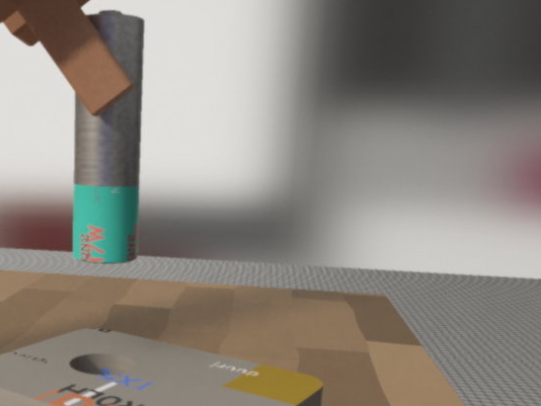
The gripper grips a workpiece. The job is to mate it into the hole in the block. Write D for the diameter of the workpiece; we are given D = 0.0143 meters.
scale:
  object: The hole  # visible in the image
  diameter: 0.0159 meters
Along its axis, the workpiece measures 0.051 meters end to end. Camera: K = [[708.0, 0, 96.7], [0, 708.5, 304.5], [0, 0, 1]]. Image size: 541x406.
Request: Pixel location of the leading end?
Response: (105, 258)

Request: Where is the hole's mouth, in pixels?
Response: (103, 363)

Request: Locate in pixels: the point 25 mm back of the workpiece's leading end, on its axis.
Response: (107, 143)

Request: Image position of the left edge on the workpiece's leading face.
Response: (73, 257)

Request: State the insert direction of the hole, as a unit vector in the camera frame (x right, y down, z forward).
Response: [-0.02, 0.97, 0.24]

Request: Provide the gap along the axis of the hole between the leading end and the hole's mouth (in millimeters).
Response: 25 mm

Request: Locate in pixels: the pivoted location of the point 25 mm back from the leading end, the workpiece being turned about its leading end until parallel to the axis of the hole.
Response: (107, 143)

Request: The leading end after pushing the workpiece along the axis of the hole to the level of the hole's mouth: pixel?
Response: (102, 365)

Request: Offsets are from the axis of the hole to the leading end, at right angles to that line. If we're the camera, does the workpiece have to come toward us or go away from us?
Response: away from us

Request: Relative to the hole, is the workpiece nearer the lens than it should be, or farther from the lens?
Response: Nearer
